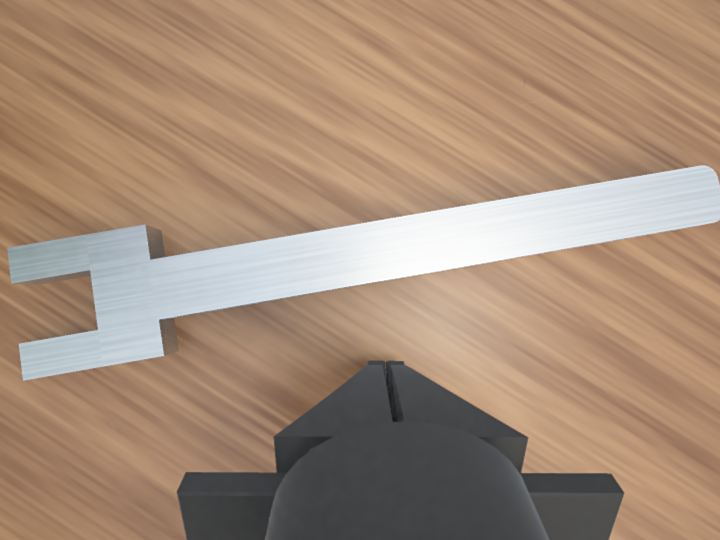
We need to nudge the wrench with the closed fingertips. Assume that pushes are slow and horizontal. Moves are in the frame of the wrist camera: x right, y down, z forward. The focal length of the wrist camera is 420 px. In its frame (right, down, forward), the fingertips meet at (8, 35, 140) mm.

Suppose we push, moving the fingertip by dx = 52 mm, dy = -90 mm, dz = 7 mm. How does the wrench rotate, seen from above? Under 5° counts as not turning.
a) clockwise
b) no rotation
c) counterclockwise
c

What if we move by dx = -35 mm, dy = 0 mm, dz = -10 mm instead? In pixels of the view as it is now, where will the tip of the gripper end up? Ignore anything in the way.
(273, 382)

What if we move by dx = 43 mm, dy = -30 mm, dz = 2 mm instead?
(513, 285)

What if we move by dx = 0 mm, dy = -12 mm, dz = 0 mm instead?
(385, 337)
